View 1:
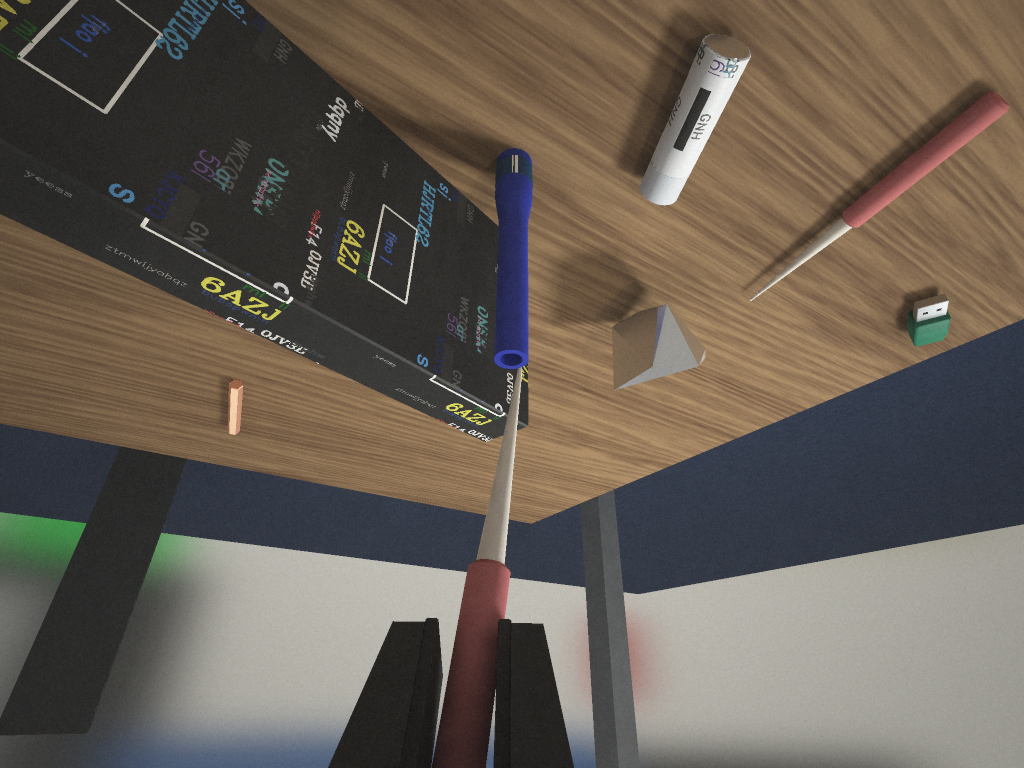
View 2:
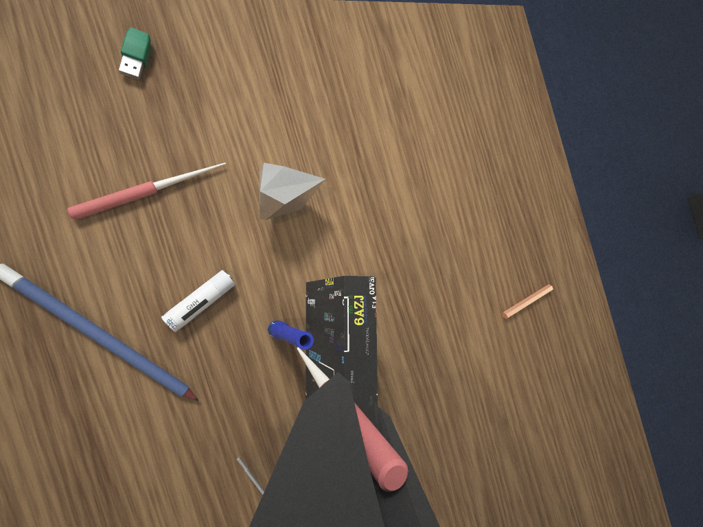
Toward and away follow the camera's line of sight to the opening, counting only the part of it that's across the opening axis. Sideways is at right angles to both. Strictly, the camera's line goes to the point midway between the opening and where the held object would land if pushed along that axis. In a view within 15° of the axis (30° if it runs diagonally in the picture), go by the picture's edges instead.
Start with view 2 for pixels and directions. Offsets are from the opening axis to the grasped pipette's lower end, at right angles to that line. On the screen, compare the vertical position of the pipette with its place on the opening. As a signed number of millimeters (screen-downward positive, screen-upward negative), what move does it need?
-5.1 mm
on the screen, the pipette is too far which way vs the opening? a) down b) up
a
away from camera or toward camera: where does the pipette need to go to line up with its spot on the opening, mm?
away from camera, 3.7 mm
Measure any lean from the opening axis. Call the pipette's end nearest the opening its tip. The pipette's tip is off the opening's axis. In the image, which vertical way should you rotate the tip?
Down
